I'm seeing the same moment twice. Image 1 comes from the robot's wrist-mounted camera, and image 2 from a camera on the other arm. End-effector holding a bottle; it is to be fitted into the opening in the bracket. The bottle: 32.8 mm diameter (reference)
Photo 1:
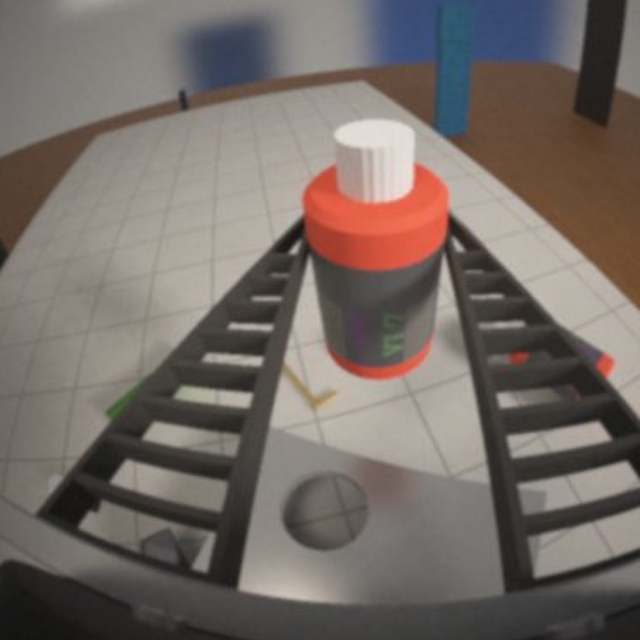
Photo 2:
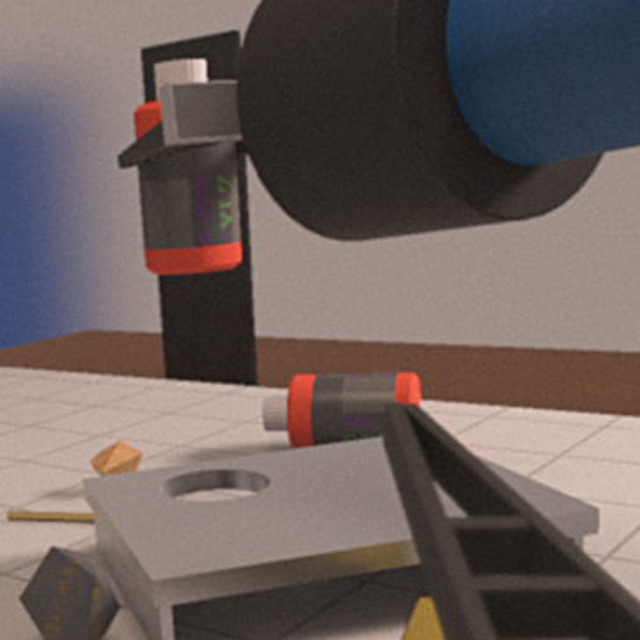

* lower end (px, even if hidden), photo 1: (378, 339)
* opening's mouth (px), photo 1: (323, 509)
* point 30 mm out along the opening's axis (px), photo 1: (312, 490)
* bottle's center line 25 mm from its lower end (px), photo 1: (377, 280)
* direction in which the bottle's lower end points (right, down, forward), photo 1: [0.04, 0.80, 0.60]
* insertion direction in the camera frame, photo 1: [0.04, 0.80, 0.60]
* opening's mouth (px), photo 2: (214, 484)
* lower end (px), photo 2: (193, 269)
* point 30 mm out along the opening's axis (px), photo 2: (208, 391)
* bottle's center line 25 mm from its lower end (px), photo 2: (188, 193)
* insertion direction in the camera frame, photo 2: [0.08, 0.96, 0.28]
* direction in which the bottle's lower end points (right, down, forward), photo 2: [0.08, 0.96, 0.28]
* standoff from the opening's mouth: 64 mm
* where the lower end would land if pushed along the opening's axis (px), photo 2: (205, 449)
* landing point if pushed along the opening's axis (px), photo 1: (379, 427)
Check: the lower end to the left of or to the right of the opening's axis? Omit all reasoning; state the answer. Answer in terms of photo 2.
left
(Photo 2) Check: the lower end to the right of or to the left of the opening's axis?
left
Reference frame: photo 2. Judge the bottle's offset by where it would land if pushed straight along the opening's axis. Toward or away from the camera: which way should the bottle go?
Toward the camera
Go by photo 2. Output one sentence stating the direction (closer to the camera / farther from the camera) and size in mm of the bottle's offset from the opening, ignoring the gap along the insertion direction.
The bottle is 45 mm farther from the camera.
